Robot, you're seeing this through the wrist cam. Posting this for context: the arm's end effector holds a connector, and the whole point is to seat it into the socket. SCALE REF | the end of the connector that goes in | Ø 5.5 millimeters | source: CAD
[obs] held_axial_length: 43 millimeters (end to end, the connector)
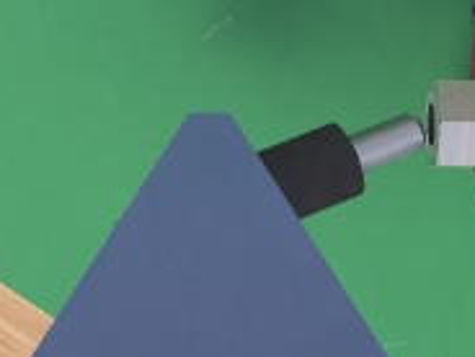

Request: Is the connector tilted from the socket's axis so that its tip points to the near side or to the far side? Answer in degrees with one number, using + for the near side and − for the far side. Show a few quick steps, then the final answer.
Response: If it were straight, the connector would be seen about 80° from end-on
It's seen about 70° from end-on
Its tail end leans 80 - 70 = 10° to the near side, so its tip points to the far side
=> -10
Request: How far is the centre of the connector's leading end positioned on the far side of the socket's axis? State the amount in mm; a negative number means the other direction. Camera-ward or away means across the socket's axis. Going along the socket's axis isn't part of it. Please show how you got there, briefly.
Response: Tip at (419, 129), socket at (431, 124)
Gap along the axis ≈ 1.9 mm
Pushed straight in, it lands at (433, 129)
Its miss has a component of 2.2 px to the near side
Scale that way ≈ 1.42 px/mm
Offset = 2.2 / 1.42 = 1.5 mm
=> -1.5
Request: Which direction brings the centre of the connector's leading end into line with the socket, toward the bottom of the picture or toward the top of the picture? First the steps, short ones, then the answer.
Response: Tip at (419, 129), socket at (431, 124)
Gap along the axis ≈ 1.9 mm
Pushed straight in, it lands at (433, 129)
Its miss has a component of 5.0 px toward the bottom of the picture
Scale that way ≈ 7.36 px/mm
Offset = 5.0 / 7.36 = 0.7 mm
=> Up
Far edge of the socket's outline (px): (427, 124)
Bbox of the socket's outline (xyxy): [427, 102, 435, 146]
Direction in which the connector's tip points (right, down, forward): [0.92, -0.35, 0.18]
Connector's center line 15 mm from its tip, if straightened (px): (308, 129)
